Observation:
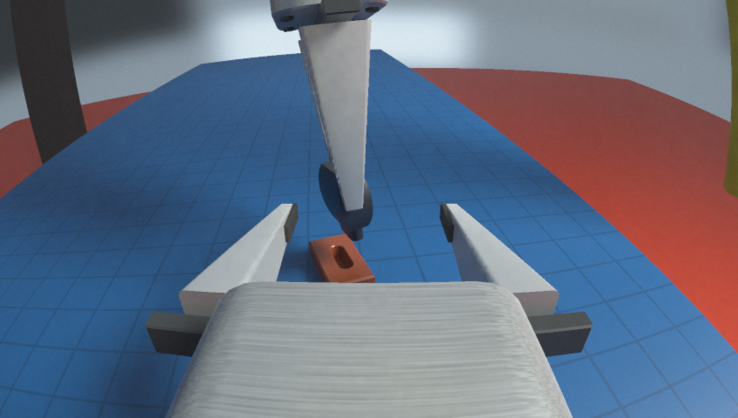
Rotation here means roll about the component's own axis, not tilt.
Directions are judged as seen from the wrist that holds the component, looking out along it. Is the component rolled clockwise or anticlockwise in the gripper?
anticlockwise

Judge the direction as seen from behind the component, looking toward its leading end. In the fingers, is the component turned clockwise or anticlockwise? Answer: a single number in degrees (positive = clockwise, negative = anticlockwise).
-12.0

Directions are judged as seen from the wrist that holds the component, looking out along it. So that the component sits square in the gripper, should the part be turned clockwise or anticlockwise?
clockwise
